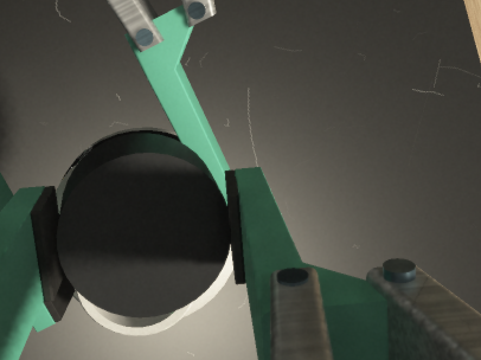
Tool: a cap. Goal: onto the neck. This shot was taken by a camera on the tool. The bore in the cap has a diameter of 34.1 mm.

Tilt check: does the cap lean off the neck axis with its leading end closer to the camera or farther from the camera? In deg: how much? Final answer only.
farther, 2.7 deg
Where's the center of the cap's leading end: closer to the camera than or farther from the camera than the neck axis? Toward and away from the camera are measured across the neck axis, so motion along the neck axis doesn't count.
closer
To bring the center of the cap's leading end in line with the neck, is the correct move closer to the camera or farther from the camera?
farther
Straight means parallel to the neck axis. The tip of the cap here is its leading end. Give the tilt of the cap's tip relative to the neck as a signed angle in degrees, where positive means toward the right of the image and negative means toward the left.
-7.1°
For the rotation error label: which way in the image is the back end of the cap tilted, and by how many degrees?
Right, 7.1°
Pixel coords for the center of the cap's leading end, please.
[141, 208]
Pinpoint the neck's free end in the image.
[135, 281]
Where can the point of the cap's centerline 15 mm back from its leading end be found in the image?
[145, 232]
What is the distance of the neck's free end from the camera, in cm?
19.3 cm
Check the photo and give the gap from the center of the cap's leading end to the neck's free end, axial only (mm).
13.4 mm
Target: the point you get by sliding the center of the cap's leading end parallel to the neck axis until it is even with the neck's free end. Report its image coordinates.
[145, 189]
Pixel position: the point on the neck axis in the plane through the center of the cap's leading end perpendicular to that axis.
[131, 306]
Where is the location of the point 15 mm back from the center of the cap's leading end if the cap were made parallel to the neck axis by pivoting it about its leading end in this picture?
[136, 233]
